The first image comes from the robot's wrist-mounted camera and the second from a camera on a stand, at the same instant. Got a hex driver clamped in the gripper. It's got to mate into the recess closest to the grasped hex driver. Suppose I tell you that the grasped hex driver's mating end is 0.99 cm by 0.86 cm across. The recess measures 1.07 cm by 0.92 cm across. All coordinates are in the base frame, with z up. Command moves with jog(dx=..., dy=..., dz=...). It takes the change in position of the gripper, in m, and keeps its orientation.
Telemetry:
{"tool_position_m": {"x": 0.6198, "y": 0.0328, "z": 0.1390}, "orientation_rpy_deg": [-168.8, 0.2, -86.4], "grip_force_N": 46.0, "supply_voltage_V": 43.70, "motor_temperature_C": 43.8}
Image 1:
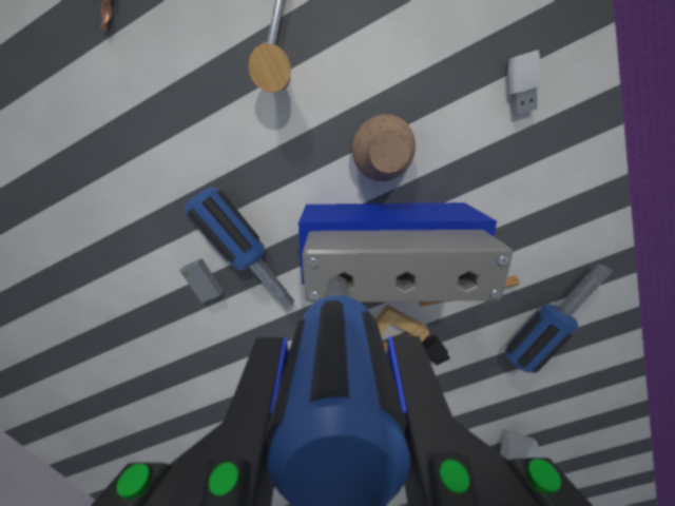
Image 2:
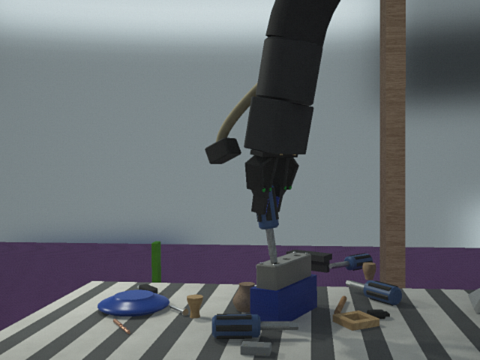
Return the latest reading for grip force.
46.0 N
